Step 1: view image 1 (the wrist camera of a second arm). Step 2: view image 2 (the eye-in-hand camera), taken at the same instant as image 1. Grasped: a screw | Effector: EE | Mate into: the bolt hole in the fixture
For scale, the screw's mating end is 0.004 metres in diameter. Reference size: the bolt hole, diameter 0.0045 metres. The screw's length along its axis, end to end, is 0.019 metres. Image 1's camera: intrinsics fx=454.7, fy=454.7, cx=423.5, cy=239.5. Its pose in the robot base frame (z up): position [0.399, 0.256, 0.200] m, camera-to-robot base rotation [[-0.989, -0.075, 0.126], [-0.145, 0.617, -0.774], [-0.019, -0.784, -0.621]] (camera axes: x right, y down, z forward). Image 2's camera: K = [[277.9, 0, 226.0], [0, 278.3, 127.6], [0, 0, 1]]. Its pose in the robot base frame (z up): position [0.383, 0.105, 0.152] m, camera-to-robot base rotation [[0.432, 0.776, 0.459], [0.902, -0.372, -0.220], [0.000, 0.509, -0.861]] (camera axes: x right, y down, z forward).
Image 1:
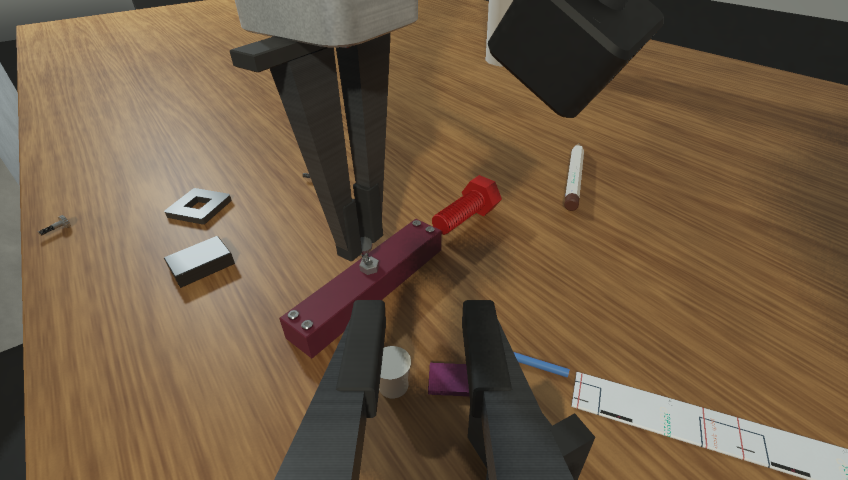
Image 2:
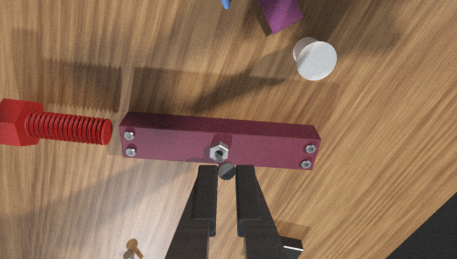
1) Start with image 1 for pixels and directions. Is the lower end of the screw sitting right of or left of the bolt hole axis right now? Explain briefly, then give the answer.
Tip at [365, 259], bolt hole at [369, 262]
Gap along the axis ≈ 0.8 mm
Pushed straight in, it lands at [365, 260]
Its miss has a component of 3.1 px left
Scale that way ≈ 1.7 px/mm
Offset = 3.1 / 1.7 = 1.8 mm
Final answer: left

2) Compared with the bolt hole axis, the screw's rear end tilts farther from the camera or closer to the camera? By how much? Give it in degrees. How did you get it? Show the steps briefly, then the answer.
If it were straight, the screw would be seen about 50° from end-on
It's seen about 29° from end-on
Its rear end leans 50 - 29 = 21° closer to the camera, so its tip points farther from the camera
Final answer: 21 degrees closer
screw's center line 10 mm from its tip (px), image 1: [364, 251]
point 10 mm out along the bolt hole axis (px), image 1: [367, 249]
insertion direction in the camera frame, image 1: [0.02, 0.78, 0.62]
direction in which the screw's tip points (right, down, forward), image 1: [-0.05, 0.52, 0.86]
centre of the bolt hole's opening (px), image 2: [218, 154]
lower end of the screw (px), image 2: [218, 158]
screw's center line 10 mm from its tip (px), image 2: [222, 165]
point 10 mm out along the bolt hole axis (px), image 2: [218, 165]
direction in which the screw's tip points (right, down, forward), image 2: [-0.25, -0.26, 0.93]
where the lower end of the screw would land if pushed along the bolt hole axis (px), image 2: [218, 157]

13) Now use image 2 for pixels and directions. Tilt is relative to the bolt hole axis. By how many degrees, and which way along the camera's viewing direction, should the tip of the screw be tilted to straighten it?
16° toward the camera

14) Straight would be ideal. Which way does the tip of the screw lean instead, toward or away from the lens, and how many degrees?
Away from the lens, 16°
